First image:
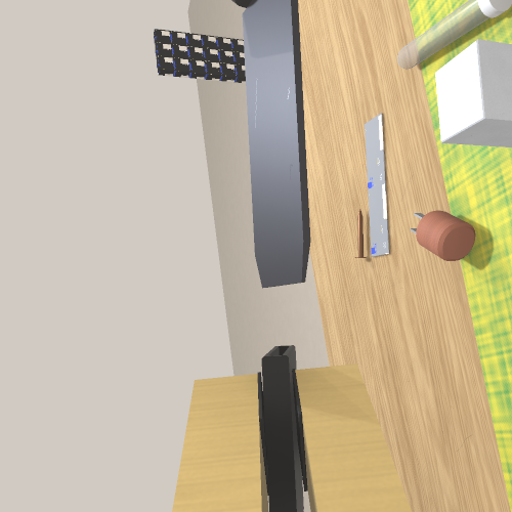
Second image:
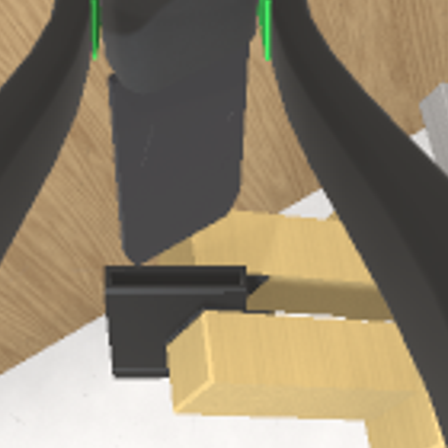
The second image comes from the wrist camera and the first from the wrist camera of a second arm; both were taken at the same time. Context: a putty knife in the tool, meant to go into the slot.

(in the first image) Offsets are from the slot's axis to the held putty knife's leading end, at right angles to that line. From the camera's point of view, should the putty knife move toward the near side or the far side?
Toward the far side.
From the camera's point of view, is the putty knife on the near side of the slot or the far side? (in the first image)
The near side.
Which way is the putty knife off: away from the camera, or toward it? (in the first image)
toward
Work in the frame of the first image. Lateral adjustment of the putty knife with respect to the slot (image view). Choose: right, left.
Left
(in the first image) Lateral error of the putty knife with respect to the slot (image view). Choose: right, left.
Right
